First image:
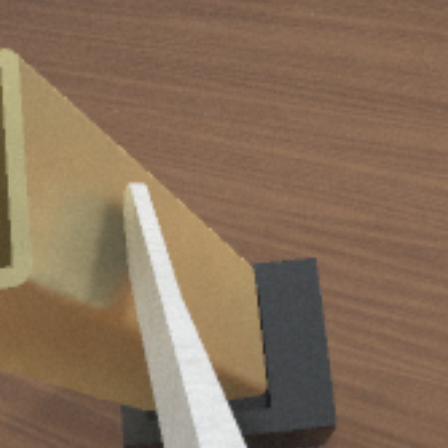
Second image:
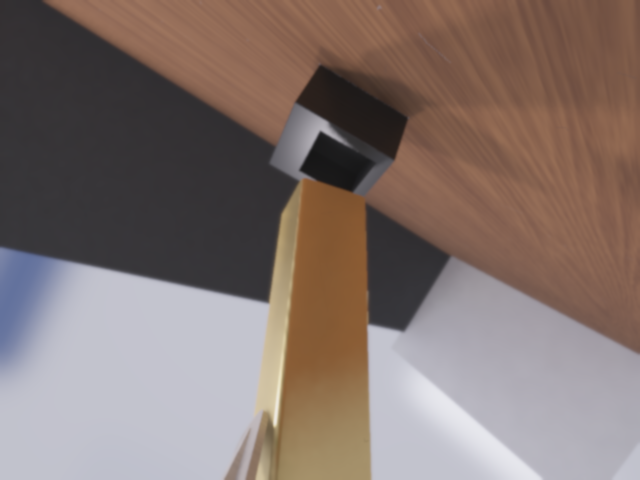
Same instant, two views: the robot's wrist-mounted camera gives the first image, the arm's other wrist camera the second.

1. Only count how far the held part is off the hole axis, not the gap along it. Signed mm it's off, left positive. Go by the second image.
-2 mm
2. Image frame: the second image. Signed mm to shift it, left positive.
2 mm
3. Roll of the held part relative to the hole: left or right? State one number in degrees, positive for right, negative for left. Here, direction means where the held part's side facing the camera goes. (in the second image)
0
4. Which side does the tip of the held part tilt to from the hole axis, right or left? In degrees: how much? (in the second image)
16 degrees left
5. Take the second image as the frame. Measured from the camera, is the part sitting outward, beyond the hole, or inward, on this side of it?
Inward
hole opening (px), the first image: (203, 353)
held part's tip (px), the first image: (196, 337)
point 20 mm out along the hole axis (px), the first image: (203, 334)
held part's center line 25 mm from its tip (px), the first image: (162, 319)
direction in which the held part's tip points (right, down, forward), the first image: [0.43, 0.28, 0.86]
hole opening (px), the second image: (335, 167)
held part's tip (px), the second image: (321, 207)
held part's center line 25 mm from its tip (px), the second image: (318, 253)
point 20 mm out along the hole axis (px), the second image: (322, 193)
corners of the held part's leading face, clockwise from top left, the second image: (302, 176), (366, 197), (337, 233), (280, 216)
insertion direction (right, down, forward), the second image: [0.33, -0.75, 0.57]
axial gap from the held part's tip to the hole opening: 31 mm
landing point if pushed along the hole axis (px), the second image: (341, 164)
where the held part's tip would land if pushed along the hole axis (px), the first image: (197, 367)
